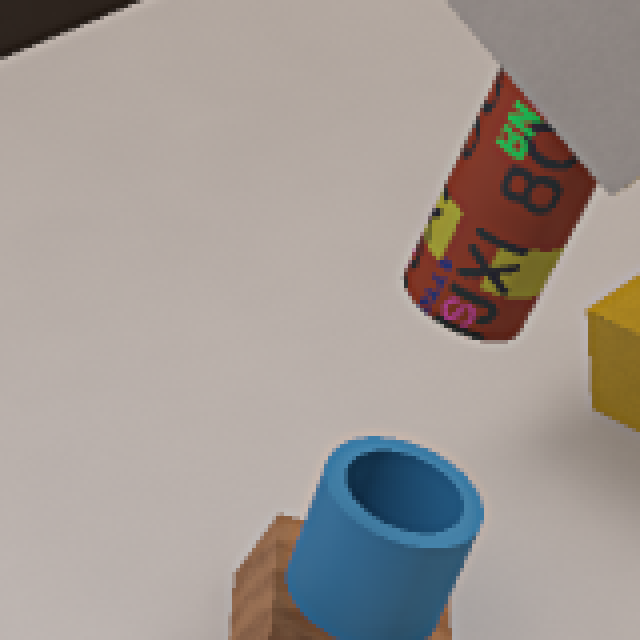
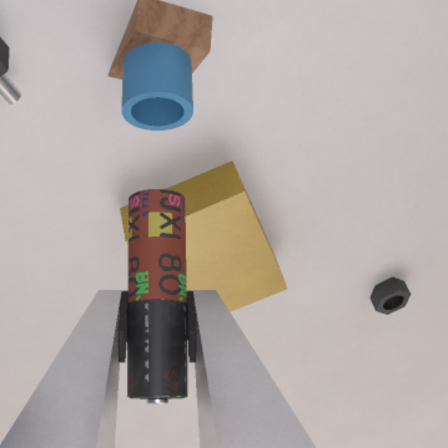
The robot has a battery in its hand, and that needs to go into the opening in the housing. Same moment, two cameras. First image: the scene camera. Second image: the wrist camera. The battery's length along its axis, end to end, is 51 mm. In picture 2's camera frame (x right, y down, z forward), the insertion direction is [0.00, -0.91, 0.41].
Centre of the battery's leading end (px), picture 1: (461, 303)
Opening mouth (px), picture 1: (405, 491)
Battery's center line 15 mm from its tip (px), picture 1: (519, 188)
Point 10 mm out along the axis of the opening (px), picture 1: (431, 425)
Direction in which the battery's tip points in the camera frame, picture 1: [-0.42, 0.68, 0.60]
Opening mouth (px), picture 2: (157, 112)
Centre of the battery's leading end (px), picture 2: (156, 197)
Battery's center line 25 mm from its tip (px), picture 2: (157, 295)
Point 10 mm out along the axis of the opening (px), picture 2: (157, 143)
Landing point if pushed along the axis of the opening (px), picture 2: (156, 107)
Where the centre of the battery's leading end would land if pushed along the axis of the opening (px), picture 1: (386, 492)
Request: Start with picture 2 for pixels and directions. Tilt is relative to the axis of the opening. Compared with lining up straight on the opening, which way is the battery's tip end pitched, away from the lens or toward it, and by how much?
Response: Toward the lens, 5°
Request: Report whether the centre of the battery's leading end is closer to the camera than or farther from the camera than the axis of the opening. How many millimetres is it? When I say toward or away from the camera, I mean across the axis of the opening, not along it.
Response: 3 mm closer
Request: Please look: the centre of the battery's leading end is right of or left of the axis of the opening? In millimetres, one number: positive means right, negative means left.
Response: 0
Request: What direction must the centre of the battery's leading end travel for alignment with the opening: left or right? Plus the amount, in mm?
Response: 0 mm
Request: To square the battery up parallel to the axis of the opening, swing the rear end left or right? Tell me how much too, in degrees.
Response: 0°
